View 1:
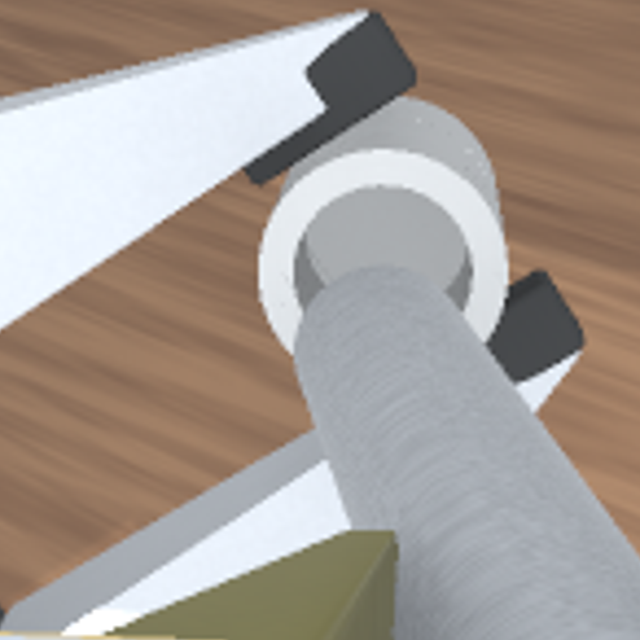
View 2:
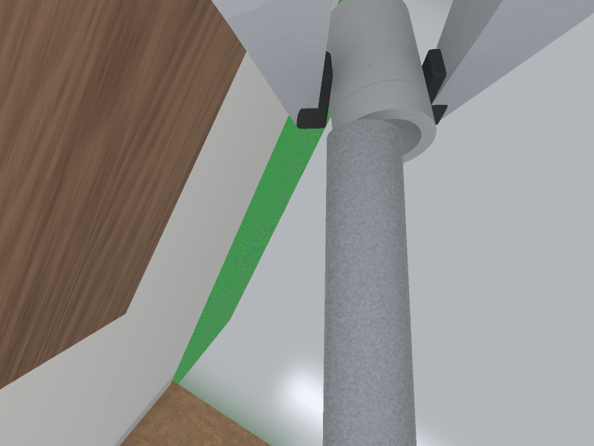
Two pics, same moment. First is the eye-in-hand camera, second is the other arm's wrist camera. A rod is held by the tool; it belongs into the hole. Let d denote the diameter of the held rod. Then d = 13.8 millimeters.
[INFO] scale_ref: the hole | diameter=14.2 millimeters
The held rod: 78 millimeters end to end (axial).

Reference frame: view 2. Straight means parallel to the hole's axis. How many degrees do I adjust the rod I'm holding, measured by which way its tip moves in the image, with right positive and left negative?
-6°
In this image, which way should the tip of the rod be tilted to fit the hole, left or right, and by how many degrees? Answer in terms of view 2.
Left, 6 degrees
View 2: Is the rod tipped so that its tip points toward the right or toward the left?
Its tip points toward the right.
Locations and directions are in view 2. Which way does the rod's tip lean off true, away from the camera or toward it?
Toward
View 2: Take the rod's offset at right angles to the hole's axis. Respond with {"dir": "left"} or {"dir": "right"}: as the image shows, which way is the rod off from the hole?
{"dir": "left"}
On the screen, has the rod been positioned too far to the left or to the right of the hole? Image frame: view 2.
It has been positioned too far to the left.
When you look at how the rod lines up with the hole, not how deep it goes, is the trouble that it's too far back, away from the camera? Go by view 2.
No
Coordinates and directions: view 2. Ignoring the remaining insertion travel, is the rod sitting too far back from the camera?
No.
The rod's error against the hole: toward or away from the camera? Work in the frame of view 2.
Toward
